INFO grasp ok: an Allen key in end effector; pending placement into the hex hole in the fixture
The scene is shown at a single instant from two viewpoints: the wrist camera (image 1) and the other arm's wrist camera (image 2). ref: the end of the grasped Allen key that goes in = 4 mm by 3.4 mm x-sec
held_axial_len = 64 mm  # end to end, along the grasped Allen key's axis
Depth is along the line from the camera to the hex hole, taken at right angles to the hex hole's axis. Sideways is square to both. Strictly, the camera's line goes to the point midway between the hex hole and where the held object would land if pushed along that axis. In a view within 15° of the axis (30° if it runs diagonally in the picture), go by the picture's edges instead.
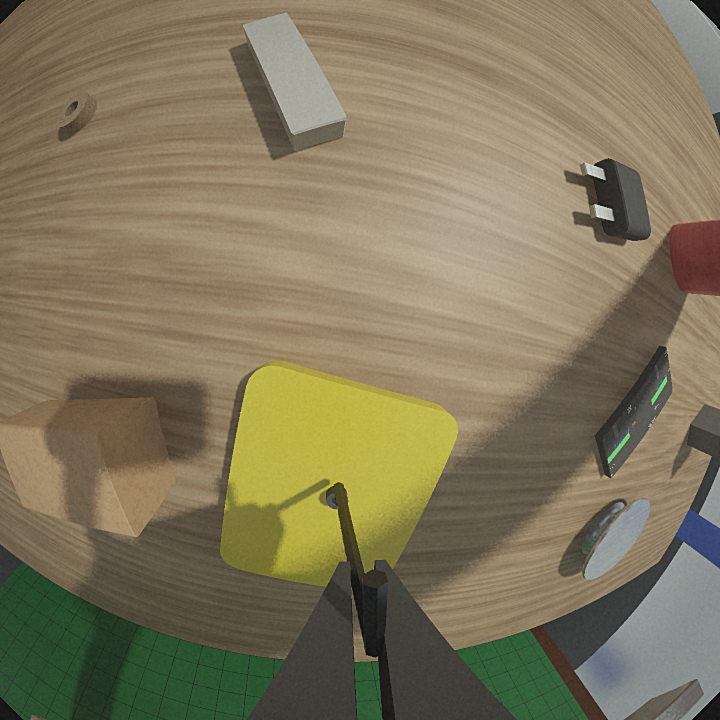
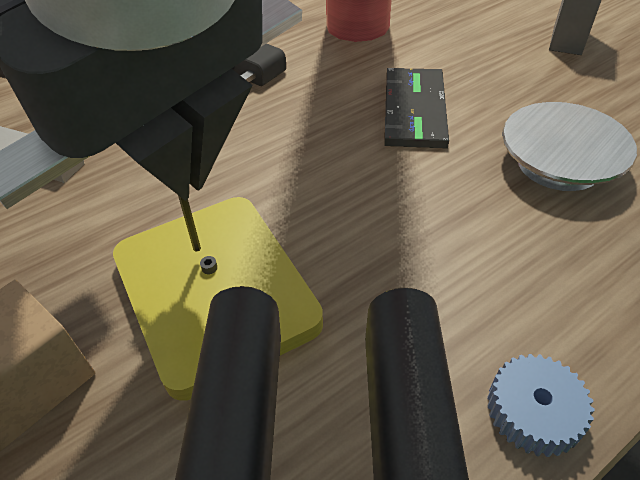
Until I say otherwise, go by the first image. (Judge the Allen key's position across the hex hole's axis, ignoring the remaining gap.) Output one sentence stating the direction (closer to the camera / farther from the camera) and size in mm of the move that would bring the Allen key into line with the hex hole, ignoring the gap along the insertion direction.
Move it 8 mm farther from the camera.
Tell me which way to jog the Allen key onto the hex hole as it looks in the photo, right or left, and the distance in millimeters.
Left, 1 millimeter
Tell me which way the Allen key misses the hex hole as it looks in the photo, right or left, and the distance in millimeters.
Right, 1 millimeter
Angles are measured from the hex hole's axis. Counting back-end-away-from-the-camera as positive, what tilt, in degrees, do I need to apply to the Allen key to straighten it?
2 degrees
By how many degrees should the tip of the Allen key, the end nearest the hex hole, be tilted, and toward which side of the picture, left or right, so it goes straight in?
2° to the right
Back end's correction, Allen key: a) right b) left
b
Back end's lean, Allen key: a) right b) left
a
